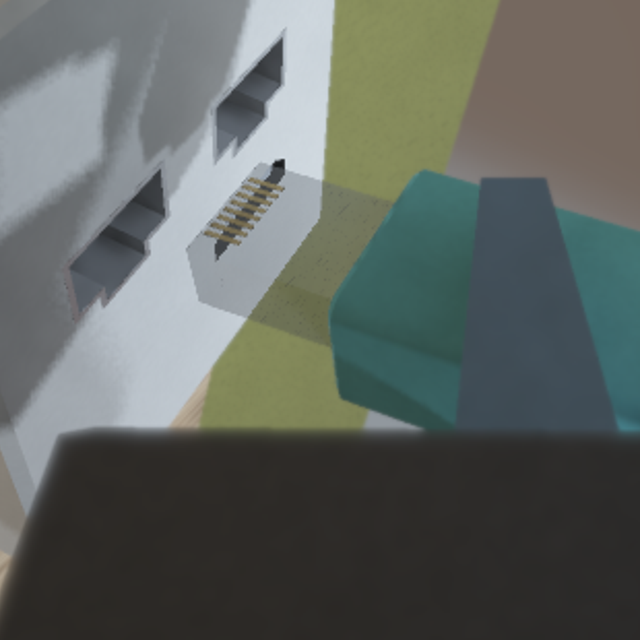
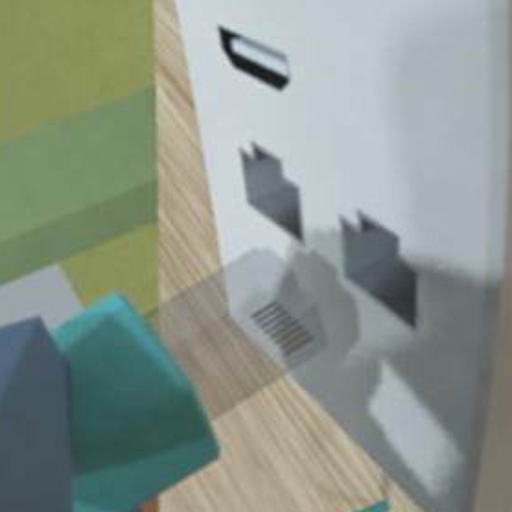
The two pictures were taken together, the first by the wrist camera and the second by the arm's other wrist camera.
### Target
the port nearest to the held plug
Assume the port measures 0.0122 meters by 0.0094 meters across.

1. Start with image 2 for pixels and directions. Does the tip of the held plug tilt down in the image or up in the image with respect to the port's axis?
up
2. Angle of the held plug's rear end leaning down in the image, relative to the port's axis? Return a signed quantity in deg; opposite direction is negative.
6
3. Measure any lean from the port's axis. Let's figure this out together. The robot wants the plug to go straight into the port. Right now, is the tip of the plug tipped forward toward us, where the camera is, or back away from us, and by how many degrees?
Forward toward us, 8 degrees.
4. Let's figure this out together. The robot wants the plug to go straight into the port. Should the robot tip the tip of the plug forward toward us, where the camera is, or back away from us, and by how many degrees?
Back away from us, 8 degrees.
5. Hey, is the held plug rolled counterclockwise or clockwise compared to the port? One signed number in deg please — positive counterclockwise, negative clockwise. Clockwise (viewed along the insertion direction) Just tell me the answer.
-3
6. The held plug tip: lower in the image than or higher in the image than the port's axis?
higher
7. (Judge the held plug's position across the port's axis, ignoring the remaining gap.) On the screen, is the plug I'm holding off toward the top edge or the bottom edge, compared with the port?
top
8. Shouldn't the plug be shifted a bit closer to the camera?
Yes
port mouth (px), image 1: (120, 239)
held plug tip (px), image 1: (228, 229)
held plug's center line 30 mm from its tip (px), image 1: (545, 332)
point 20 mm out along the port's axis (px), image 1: (319, 335)
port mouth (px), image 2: (379, 274)
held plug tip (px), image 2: (292, 295)
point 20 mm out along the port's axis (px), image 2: (213, 356)
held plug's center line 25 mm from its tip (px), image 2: (86, 421)
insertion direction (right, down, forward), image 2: [0.91, -0.37, 0.19]
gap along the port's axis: 8.0 mm
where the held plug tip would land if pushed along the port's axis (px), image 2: (353, 265)
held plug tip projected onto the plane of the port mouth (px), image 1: (151, 193)
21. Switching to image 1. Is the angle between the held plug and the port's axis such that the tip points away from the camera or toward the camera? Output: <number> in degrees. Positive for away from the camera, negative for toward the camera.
8
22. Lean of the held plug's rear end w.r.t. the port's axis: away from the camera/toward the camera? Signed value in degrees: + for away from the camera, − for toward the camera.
-8
